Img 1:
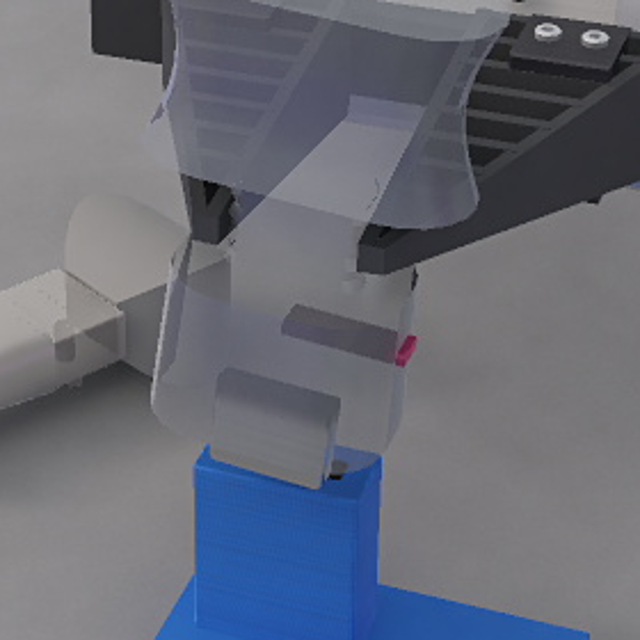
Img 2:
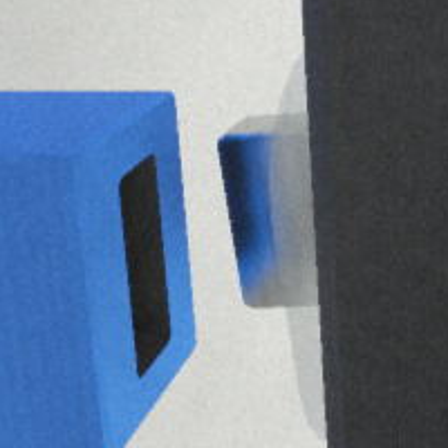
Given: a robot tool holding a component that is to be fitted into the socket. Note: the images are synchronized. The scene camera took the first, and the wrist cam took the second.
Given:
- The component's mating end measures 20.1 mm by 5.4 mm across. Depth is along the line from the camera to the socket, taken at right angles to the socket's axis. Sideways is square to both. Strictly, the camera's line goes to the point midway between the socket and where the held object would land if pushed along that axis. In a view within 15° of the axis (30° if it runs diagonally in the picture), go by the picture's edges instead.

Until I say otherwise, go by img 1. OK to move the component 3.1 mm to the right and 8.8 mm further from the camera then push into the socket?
No. Tilt the component's back end 5 deg to the left, pivoting on its leading end. Then make that move, and guide it straight in.
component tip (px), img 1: (269, 466)
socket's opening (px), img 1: (287, 459)
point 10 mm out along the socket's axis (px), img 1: (288, 411)
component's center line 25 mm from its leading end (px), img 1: (285, 340)
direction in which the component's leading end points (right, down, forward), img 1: [-0.07, 0.87, 0.50]
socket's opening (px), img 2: (146, 264)
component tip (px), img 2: (242, 212)
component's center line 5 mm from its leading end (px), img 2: (287, 209)
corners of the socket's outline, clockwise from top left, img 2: (117, 180), (154, 150), (172, 339), (138, 382)
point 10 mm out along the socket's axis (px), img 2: (252, 264)
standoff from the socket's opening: 4.8 mm
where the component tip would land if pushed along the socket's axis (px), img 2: (198, 212)
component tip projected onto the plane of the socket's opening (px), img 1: (268, 489)
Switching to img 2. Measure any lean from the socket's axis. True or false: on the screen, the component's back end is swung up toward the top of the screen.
True
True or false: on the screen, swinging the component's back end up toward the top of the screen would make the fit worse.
True
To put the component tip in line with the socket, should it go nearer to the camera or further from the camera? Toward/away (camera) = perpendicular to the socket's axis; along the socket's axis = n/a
nearer
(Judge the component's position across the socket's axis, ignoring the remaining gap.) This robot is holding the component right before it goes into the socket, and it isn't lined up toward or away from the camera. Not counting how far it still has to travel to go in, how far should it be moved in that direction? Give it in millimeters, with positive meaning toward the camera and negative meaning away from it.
+8.0 mm
